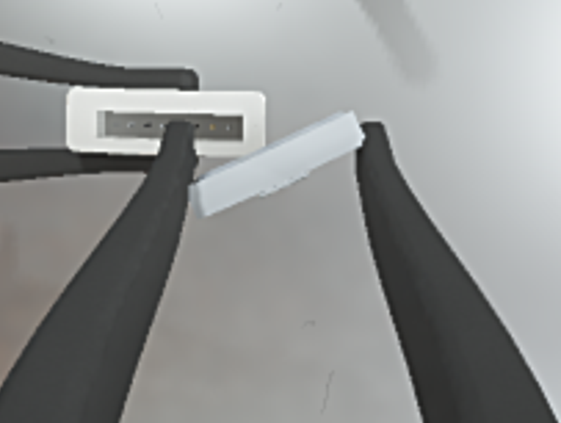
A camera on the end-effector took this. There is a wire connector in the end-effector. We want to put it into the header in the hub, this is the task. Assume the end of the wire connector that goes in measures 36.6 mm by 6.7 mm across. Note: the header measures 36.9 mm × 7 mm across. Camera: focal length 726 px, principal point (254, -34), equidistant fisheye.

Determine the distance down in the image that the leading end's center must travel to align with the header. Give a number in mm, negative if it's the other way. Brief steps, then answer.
Leading end at (275, 157), header at (168, 127)
Gap along the axis ≈ 6.4 mm
Pushed straight in, it lands at (275, 154)
Its miss has a component of 27.0 px down in the image
Scale that way ≈ 4.03 px/mm
Offset = 27.0 / 4.03 = 6.7 mm
So: -6.7
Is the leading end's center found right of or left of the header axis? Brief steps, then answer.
Leading end at (275, 157), header at (168, 127)
Gap along the axis ≈ 6.4 mm
Pushed straight in, it lands at (275, 154)
Its miss has a component of 107.1 px right
Scale that way ≈ 4.06 px/mm
Offset = 107.1 / 4.06 = 26.4 mm
So: Right
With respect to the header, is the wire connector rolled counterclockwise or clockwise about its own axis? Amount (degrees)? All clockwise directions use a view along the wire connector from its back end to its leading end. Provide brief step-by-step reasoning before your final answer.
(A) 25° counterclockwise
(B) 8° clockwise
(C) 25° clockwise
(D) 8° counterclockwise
Across its leading end, its midline runs from (205, 188) to (345, 124)
Matched to the header, that would run from (198, 155) to (352, 156)
So it's rolled about 25° counterclockwise
So: A
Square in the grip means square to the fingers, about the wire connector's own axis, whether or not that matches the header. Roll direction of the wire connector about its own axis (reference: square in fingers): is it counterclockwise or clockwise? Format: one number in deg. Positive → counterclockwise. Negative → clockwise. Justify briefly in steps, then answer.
Across its leading end, its midline runs from (205, 188) to (345, 124)
Square in the fingers, that would run from (198, 155) to (352, 156)
So it's rolled about 25° counterclockwise
So: 25
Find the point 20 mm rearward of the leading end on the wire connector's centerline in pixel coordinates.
(275, 164)
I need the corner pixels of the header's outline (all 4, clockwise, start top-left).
(96, 110), (243, 114), (242, 142), (96, 138)
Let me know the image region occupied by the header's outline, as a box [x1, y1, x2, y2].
[96, 110, 243, 142]
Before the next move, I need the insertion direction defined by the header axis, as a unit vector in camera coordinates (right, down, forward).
[0.03, 0.18, 0.98]
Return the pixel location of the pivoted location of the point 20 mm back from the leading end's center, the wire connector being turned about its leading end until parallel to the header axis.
(275, 164)
